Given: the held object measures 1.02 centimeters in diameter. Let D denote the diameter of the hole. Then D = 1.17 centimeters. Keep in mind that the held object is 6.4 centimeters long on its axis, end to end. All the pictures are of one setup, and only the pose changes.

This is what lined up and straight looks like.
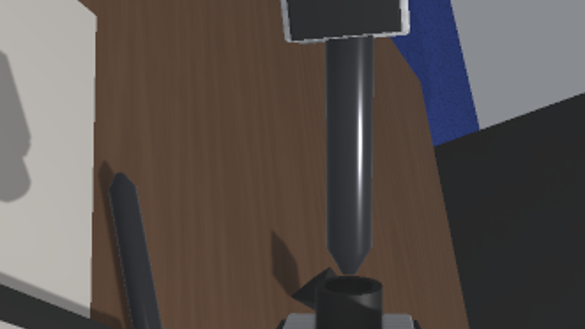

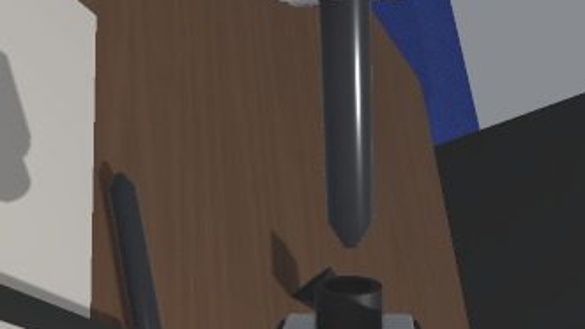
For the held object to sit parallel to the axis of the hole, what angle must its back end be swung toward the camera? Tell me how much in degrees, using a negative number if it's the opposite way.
-5
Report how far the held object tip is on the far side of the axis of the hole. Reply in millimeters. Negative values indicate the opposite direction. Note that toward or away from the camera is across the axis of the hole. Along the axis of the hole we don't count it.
-4.4
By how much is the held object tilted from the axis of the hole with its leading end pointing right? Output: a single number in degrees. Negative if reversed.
1
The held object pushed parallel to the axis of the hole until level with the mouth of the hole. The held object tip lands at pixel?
(350, 291)
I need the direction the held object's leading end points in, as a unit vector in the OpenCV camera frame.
[0.01, 0.93, 0.36]

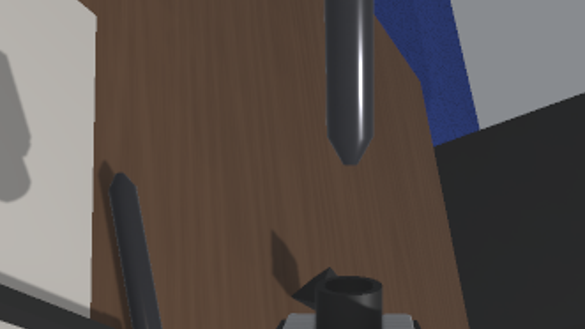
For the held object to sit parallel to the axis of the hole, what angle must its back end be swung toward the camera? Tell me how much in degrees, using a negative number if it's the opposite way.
0
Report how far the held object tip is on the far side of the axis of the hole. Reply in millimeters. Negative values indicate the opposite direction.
0.2
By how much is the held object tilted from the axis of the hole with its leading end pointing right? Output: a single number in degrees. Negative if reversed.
1
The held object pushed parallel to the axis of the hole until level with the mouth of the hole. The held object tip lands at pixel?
(350, 285)
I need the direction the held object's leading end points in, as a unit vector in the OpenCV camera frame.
[0.00, 0.96, 0.28]

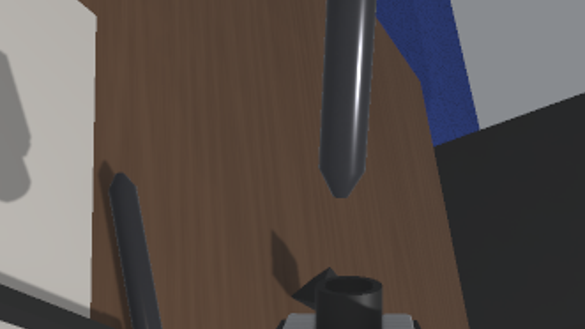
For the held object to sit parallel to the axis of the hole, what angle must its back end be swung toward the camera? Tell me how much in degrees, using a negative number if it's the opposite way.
-1
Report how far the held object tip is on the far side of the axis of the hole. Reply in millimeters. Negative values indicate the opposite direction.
-1.3
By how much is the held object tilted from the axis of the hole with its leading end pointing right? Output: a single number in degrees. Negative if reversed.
-3
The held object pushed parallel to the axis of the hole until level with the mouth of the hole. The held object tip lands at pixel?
(340, 287)
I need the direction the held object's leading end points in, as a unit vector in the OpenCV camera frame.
[-0.07, 0.95, 0.29]

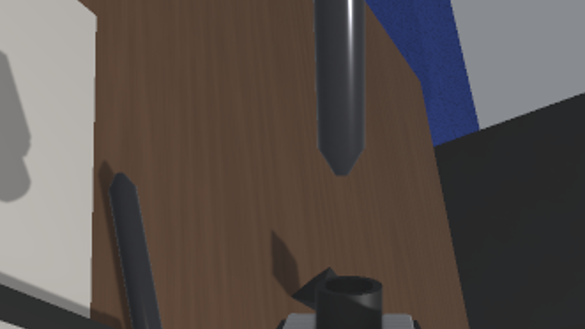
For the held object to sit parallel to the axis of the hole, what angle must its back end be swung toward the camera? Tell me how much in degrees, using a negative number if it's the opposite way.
-10
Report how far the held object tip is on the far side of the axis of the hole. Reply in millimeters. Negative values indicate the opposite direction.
-0.2
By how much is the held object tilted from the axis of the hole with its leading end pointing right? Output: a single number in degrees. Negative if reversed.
1
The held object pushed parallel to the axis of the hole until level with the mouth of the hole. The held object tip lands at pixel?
(341, 285)
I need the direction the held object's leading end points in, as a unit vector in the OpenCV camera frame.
[0.00, 0.89, 0.45]

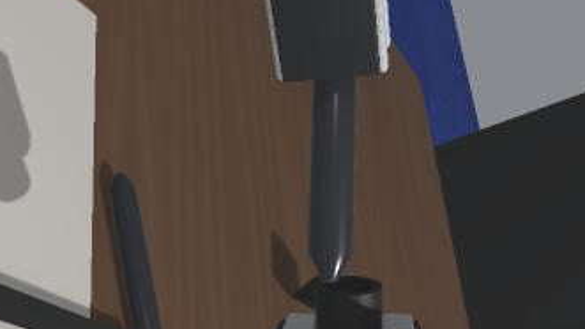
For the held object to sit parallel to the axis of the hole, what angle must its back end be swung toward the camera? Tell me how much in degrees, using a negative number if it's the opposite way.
23
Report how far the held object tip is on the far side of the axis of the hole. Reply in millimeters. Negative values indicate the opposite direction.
-2.9
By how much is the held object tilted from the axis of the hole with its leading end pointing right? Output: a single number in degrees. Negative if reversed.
-1
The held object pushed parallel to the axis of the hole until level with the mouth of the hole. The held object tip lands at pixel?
(329, 289)
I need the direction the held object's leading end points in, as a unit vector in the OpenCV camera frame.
[-0.02, 0.99, -0.12]

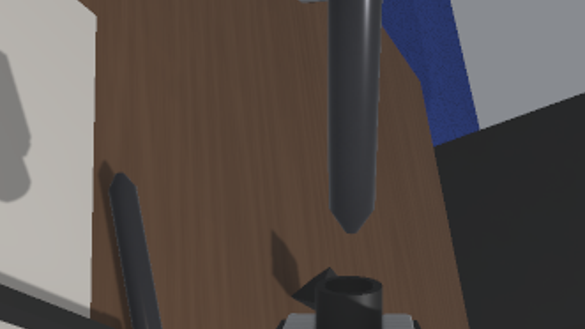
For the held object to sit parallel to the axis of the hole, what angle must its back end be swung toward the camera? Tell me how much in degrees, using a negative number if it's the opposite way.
-18
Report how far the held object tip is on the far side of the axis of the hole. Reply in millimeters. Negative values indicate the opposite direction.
0.0
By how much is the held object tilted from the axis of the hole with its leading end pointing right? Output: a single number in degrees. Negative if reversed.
-1
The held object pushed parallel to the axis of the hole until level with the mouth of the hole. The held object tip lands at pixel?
(351, 285)
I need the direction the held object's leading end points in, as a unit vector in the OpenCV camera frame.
[-0.03, 0.83, 0.56]

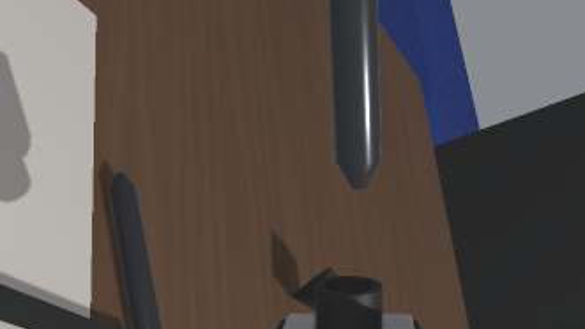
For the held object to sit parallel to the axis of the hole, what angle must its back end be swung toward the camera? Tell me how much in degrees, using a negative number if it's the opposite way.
0
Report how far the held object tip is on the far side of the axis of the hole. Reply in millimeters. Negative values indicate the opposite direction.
-0.9
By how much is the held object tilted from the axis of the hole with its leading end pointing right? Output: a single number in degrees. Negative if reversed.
2
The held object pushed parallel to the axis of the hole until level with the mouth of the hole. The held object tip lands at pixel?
(358, 286)
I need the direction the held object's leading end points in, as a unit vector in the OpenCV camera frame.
[0.03, 0.96, 0.28]
